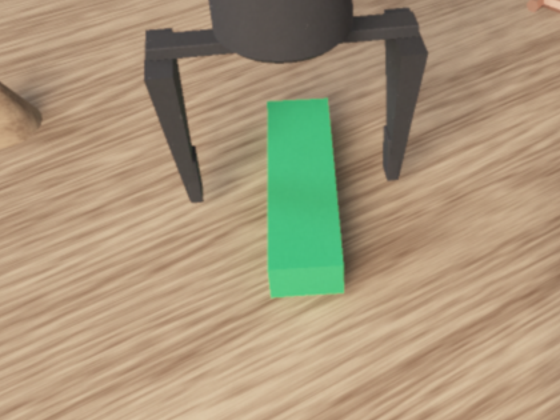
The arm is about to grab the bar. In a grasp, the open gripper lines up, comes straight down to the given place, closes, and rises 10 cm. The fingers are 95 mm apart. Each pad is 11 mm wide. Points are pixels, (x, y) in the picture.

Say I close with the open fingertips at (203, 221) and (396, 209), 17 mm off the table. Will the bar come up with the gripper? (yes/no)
yes
